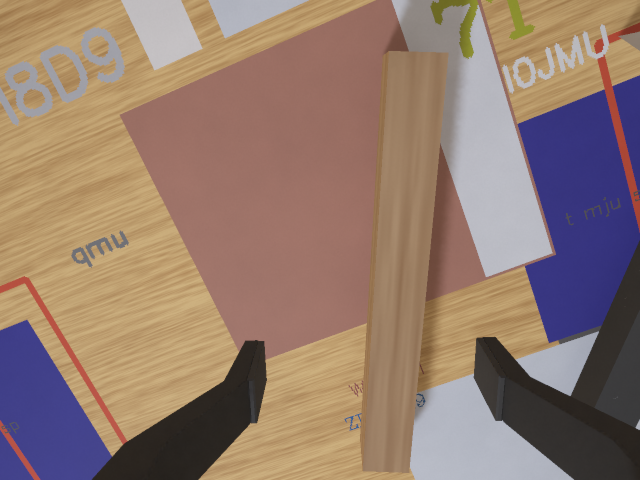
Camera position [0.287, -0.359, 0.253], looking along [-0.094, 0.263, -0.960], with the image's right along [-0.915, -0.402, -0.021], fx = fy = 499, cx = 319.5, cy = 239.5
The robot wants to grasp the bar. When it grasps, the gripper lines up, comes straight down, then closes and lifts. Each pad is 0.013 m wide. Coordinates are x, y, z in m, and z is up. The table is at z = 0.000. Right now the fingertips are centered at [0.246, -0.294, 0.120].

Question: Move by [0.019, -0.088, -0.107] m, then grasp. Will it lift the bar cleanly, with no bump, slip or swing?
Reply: Yes

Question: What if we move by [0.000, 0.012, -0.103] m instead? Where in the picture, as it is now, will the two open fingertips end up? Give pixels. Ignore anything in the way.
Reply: [282, 275] and [406, 272]

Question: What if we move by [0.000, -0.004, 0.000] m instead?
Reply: [271, 348] and [481, 345]
